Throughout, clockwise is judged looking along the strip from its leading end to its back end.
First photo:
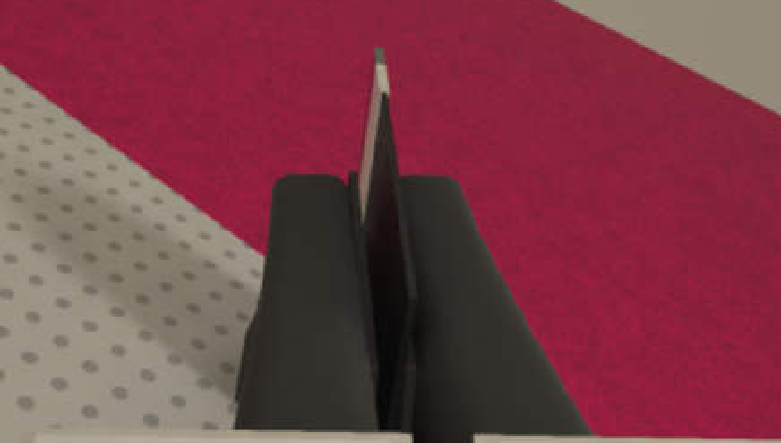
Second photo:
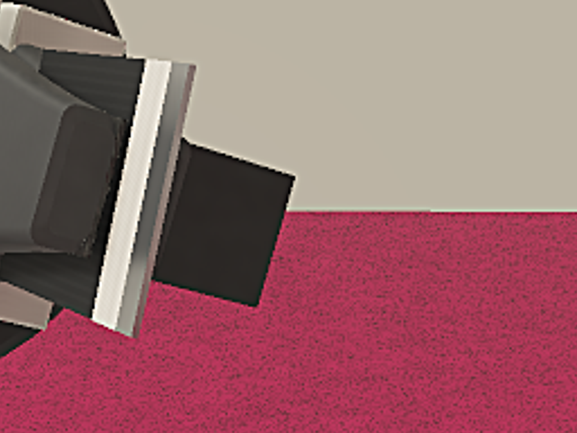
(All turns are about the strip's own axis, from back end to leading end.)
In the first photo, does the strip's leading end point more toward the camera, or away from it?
Away
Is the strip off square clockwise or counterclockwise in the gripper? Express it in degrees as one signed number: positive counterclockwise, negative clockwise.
4
